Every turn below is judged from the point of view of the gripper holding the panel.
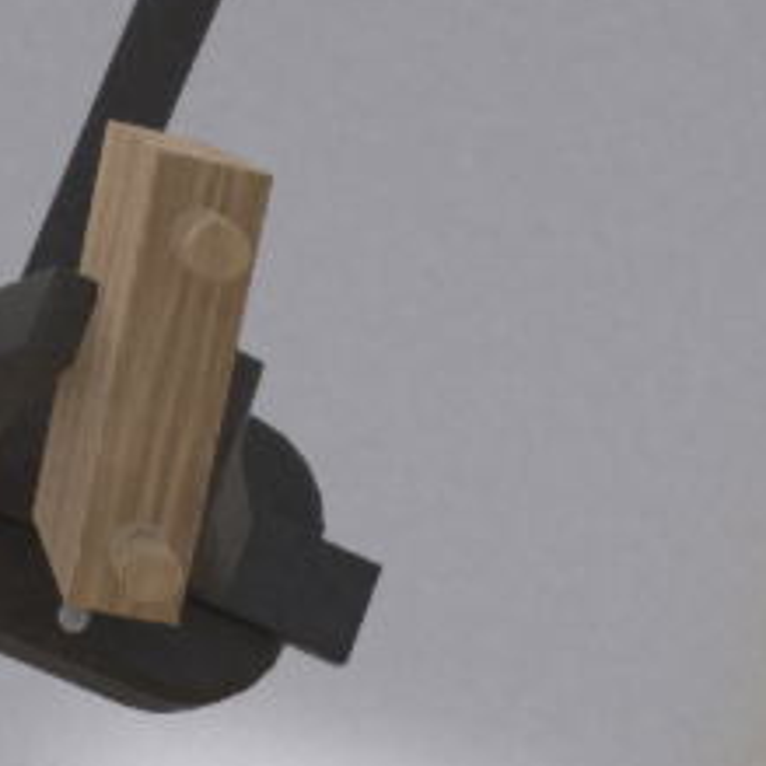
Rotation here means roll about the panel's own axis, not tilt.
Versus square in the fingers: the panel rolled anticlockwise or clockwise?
Clockwise
